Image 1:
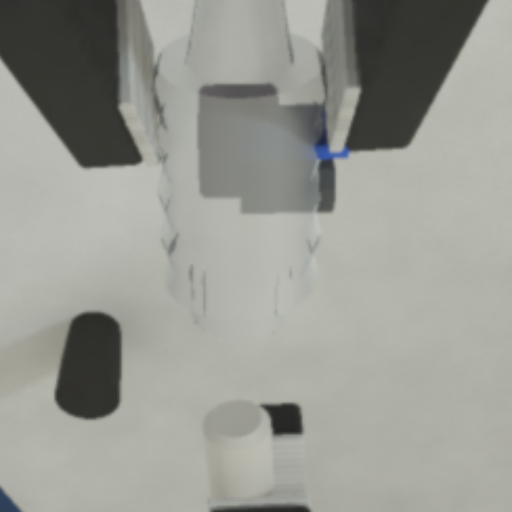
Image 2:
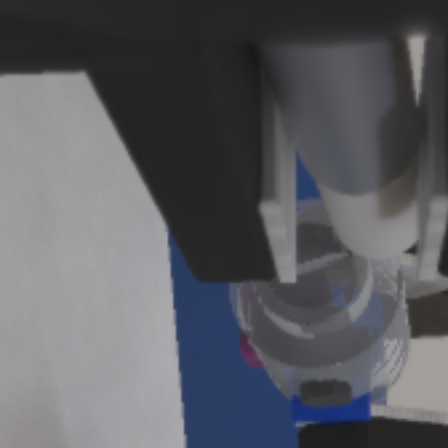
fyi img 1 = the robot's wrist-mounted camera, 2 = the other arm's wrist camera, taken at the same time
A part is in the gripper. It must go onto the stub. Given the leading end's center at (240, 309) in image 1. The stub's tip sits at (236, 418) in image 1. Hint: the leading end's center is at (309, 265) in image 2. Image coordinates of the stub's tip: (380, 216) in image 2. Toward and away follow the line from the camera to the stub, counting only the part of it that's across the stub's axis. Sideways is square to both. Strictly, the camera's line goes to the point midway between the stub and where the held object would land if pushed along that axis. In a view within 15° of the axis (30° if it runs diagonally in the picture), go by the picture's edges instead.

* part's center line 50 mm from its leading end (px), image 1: (239, 70)
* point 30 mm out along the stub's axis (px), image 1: (226, 302)
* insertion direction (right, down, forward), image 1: [0.07, 0.74, 0.67]
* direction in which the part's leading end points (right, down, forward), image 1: [0.02, 0.76, 0.65]
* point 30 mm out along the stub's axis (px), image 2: (395, 269)
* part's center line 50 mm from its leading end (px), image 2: (336, 343)
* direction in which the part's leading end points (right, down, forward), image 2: [-0.14, -0.12, -0.98]
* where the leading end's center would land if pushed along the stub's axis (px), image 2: (293, 234)
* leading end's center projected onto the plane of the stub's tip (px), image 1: (244, 372)
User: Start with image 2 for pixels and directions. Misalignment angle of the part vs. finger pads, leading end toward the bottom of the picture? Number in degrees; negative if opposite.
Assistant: -2.9
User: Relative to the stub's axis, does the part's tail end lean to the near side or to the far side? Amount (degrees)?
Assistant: near side, 2.1 degrees
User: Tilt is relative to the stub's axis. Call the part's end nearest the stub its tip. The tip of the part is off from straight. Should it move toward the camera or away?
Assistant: toward
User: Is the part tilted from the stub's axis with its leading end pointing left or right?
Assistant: right
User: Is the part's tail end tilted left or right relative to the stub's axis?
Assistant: left
